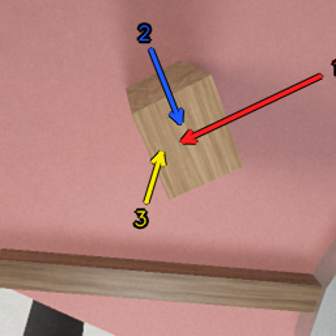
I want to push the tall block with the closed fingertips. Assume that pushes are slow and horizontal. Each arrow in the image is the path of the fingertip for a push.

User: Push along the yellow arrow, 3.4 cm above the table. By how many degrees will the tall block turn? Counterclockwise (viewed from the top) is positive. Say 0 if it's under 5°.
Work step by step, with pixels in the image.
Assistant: The push goes from (146, 201) to (161, 153).
In the image, it goes mostly up.
The center of mass is at (175, 121). Projected to the push's height, it's at (173, 117).
The push's line passes through the center of mass.
Pushing up, through the center of mass, slides it with almost no turn.
Answer: 0
